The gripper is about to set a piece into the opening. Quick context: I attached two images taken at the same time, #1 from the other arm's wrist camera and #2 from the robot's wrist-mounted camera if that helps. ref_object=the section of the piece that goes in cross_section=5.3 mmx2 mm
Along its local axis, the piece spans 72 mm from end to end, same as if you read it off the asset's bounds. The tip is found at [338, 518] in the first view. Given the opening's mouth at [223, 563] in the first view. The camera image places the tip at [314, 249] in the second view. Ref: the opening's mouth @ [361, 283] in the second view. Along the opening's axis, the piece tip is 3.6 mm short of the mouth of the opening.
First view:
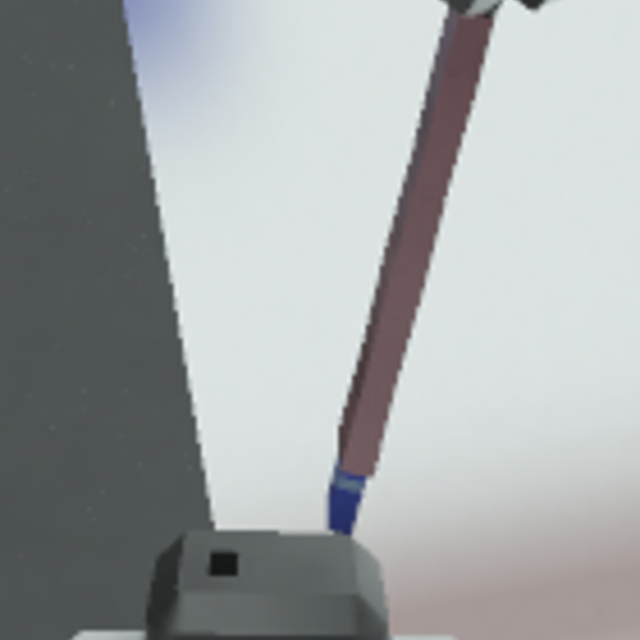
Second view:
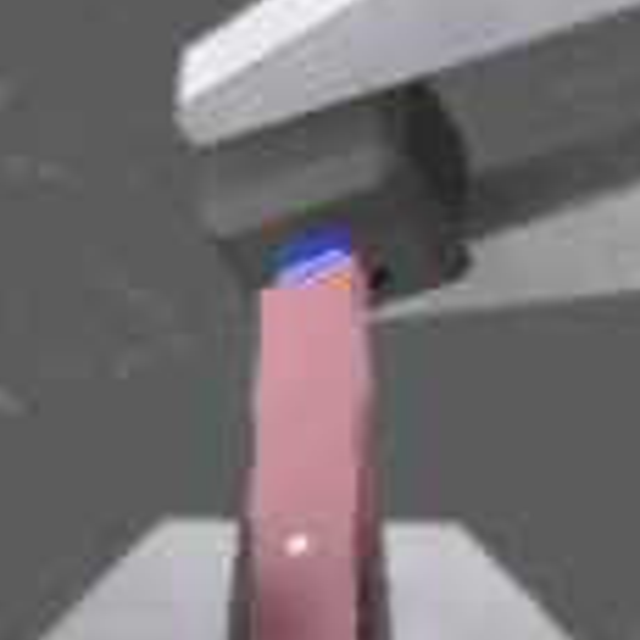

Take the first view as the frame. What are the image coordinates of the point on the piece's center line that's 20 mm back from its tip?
[404, 268]

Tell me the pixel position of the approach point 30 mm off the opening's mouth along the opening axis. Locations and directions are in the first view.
[227, 164]

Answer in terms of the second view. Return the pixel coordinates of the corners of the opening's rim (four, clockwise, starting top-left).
[325, 285], [385, 265], [396, 281], [337, 301]

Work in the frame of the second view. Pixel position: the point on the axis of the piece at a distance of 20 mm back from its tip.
[311, 389]

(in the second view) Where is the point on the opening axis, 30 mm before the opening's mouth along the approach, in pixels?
[358, 571]

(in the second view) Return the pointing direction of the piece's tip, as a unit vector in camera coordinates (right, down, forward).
[0.00, -0.45, 0.89]

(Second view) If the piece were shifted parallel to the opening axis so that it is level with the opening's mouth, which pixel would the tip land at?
[315, 218]

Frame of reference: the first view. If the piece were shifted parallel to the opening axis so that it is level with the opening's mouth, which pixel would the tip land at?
[337, 565]

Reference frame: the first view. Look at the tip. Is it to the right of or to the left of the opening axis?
Right

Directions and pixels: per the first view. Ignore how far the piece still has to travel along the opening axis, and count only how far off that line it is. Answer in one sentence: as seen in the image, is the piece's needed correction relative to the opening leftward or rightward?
Its needed correction is leftward.

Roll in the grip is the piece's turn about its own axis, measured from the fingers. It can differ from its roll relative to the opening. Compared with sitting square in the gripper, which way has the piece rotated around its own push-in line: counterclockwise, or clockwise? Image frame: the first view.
It has rotated counterclockwise, by 27.5 degrees.

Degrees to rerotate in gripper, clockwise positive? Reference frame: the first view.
+27.5°

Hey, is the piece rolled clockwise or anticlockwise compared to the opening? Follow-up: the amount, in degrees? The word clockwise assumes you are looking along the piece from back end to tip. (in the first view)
0.0°

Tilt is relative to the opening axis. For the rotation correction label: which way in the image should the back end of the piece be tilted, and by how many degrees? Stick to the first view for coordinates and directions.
Left, 12.2°

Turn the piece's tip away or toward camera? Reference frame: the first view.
toward

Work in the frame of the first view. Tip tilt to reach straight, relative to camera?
7.1° toward the camera.

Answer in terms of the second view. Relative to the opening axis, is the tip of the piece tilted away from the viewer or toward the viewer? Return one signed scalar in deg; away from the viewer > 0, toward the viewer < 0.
14.1
